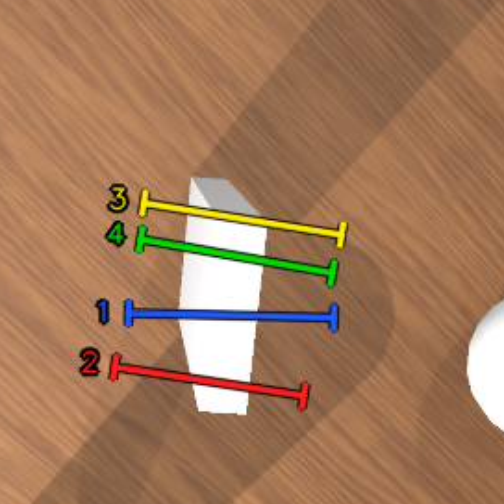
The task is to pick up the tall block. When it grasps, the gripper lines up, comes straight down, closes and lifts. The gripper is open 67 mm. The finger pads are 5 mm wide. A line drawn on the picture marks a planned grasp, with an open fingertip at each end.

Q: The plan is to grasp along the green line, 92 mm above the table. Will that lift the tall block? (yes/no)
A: yes
